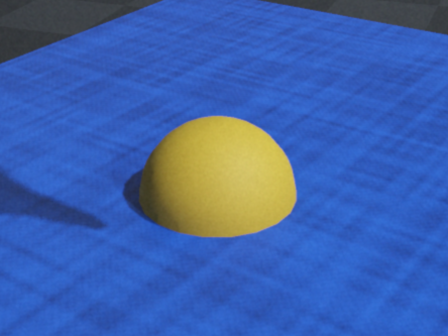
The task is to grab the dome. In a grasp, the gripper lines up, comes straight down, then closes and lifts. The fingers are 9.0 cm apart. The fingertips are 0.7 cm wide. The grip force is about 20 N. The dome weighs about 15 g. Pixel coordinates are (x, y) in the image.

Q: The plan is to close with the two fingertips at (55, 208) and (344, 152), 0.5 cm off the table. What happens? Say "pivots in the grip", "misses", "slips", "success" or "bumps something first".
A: success
